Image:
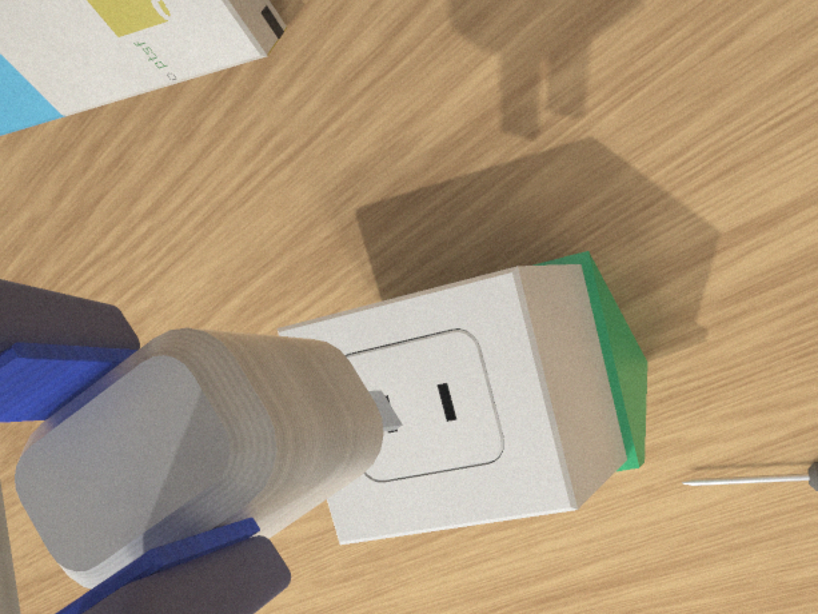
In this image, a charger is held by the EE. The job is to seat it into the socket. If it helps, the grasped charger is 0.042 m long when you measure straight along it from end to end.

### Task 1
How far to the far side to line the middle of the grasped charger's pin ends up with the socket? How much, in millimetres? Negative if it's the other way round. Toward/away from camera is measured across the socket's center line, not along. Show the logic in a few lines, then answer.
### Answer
Tip at [357, 432], socket at [417, 408]
Gap along the axis ≈ 20.9 mm
Pushed straight in, it lands at [429, 405]
Its miss has a component of 12.2 px to the near side
Scale that way ≈ 4.73 px/mm
Offset = 12.2 / 4.73 = 2.6 mm
Answer: 2.6
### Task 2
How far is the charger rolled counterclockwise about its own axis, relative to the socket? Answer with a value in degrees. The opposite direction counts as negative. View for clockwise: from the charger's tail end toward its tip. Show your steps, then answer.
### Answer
Across its tip, its midline runs from [347, 415] to [368, 449]
Matched to the socket, that would run from [353, 412] to [361, 452]
So it's rolled about 22° counterclockwise
Answer: 22
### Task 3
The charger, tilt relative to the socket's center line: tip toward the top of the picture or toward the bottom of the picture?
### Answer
down
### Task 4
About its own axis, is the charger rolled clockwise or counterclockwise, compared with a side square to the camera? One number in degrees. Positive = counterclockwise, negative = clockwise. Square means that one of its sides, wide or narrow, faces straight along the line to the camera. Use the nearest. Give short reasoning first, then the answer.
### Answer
Across its tip, its midline runs from [347, 415] to [368, 449]
Square to the camera, that would run from [355, 412] to [360, 452]
So it's rolled about 25° counterclockwise
Answer: 25
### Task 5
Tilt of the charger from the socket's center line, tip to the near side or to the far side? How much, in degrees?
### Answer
far side, 8 deg
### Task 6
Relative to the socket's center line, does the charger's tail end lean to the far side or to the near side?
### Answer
near side
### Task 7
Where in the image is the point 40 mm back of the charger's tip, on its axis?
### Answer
[140, 462]
